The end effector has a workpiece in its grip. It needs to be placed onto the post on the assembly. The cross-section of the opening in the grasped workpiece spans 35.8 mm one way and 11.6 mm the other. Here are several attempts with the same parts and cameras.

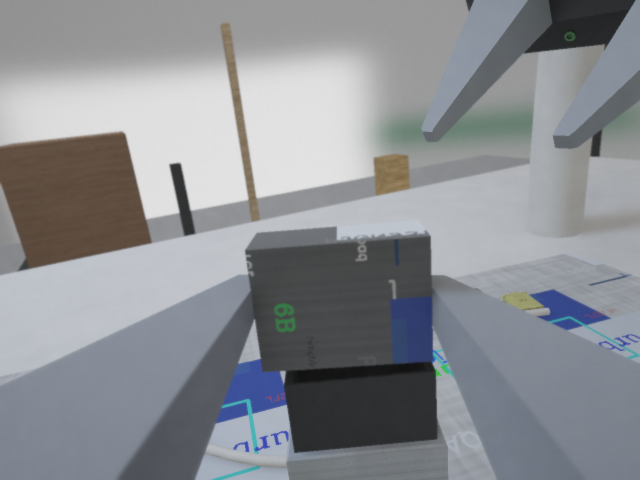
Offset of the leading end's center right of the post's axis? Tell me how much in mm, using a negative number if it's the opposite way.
-2.4
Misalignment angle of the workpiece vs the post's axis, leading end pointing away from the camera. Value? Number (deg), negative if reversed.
-2
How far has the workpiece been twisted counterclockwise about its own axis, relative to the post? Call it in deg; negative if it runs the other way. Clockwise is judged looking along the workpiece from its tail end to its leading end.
-2
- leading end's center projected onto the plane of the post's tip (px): (348, 365)

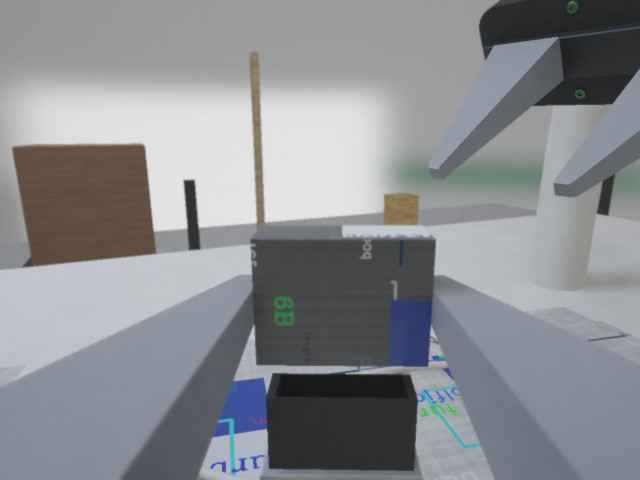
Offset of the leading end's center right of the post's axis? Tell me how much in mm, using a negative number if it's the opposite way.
0.0
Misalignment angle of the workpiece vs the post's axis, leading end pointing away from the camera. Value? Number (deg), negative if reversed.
0
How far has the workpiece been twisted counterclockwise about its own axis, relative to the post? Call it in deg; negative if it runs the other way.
0
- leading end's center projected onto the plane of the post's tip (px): (341, 385)

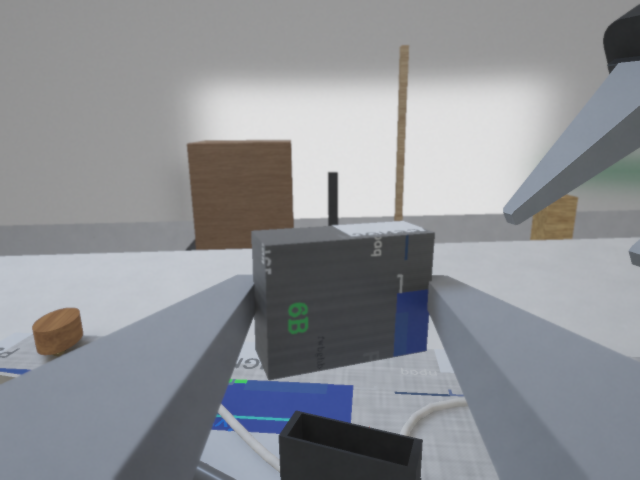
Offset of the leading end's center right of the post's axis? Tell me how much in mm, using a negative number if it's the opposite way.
-2.3
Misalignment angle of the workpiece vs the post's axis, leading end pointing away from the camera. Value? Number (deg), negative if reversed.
-1
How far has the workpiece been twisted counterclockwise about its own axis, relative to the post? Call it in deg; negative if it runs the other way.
40
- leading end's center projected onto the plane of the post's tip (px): (341, 440)

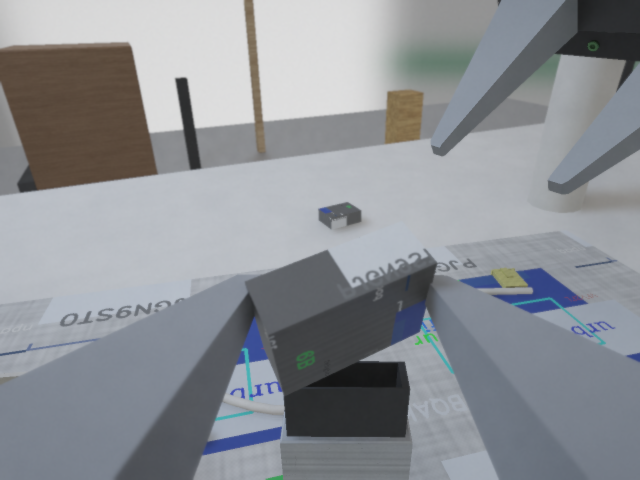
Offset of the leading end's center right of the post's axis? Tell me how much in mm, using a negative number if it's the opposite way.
-1.0
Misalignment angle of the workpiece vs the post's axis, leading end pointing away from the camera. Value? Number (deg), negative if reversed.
21
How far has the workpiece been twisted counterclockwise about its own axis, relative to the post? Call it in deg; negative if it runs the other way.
26
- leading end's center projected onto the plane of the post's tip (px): (342, 386)

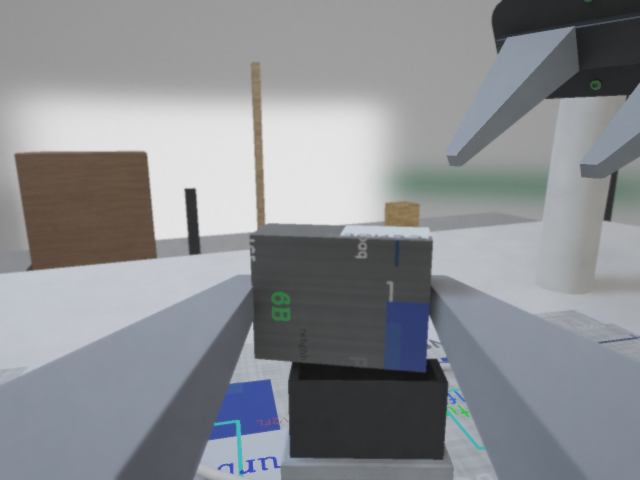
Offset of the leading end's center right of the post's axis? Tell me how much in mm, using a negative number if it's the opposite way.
-5.9
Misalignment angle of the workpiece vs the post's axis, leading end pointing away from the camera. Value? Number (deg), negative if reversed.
0
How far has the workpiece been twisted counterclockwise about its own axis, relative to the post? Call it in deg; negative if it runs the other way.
-8
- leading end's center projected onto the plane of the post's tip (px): (341, 362)

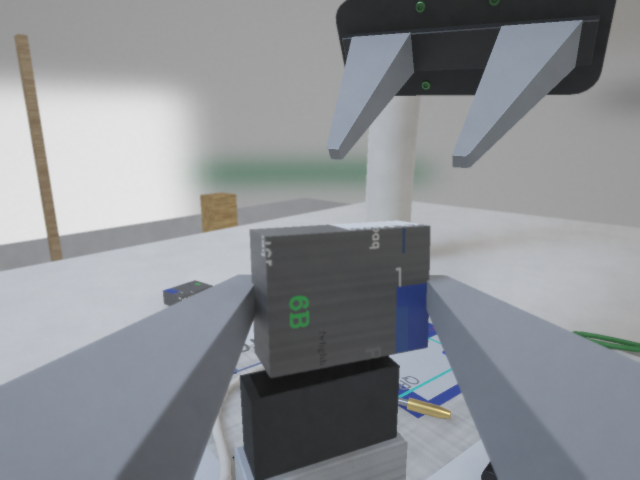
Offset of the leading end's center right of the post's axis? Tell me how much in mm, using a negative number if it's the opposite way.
4.8
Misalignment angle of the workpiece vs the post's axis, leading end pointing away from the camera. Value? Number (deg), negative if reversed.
-6
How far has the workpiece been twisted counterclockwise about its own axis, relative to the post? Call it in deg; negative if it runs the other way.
-1
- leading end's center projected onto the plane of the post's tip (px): (342, 362)

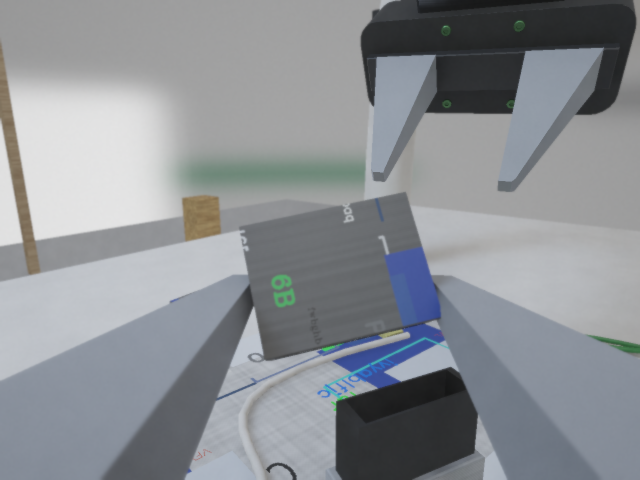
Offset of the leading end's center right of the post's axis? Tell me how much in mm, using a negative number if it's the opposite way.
-13.5
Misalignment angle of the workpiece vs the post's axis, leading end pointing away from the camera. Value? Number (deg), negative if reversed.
-27
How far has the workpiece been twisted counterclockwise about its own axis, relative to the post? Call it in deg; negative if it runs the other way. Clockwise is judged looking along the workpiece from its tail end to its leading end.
-20
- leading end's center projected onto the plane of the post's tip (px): (352, 407)

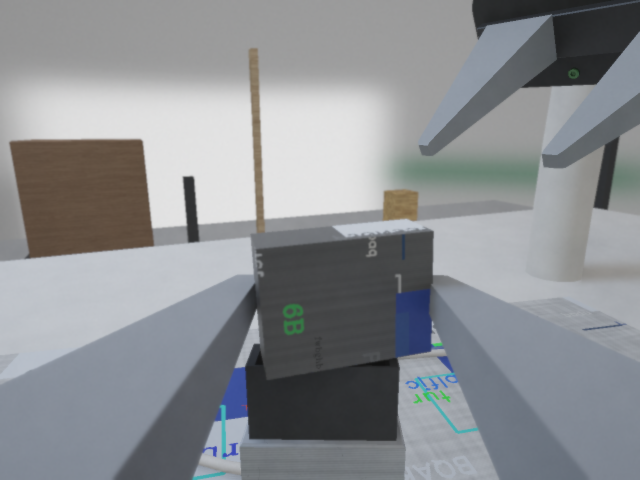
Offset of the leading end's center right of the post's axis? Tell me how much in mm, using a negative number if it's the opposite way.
5.0
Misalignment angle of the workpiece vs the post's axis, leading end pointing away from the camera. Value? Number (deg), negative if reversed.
0
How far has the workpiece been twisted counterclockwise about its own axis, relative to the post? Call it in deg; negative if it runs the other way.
15
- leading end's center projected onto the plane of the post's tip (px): (344, 354)
